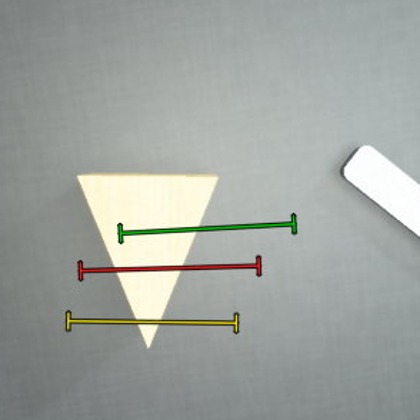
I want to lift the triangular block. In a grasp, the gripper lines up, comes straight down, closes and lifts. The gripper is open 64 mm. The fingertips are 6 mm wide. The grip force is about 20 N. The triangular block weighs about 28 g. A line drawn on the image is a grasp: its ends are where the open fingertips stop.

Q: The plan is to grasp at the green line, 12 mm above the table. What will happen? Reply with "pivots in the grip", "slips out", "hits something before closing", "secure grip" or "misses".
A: hits something before closing
